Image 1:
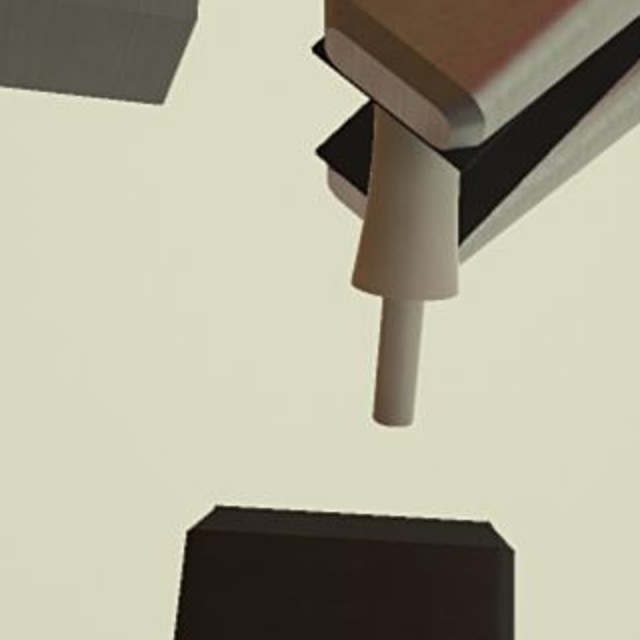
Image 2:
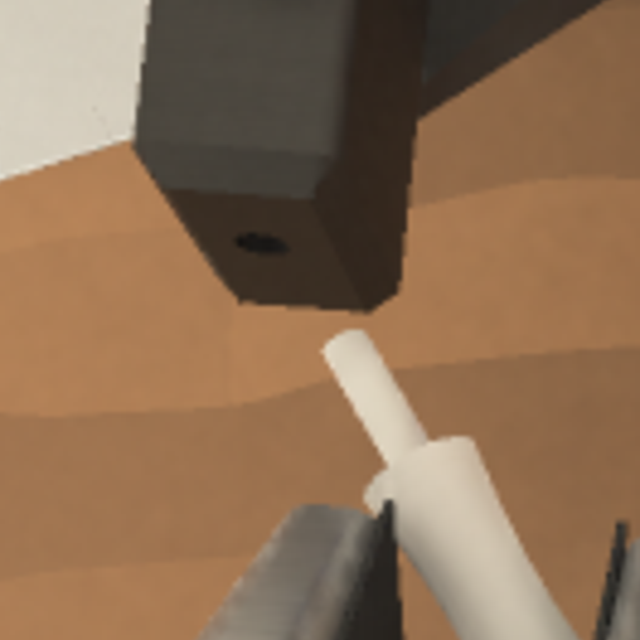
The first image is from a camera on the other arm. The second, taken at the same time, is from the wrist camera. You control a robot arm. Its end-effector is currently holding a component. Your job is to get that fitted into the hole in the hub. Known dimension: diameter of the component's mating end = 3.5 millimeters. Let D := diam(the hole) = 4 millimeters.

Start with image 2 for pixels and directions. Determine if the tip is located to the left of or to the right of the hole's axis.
right
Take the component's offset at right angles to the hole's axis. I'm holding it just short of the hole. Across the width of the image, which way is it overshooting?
To the right.
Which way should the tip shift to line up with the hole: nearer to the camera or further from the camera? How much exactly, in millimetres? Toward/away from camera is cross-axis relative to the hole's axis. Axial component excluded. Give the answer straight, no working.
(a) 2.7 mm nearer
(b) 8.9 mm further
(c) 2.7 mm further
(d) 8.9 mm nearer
c
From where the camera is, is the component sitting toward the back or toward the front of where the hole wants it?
front
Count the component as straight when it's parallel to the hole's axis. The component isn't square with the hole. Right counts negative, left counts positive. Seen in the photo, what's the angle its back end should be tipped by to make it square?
33°
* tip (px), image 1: [392, 420]
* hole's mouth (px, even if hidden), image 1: [372, 525]
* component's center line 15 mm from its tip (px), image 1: [408, 244]
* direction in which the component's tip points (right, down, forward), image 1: [-0.08, 0.98, 0.15]
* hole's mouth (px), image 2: [262, 244]
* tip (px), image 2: [344, 342]
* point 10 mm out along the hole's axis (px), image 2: [248, 373]
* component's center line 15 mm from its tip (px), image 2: [443, 513]
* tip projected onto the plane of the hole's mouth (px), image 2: [354, 246]
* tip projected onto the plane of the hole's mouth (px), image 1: [388, 511]
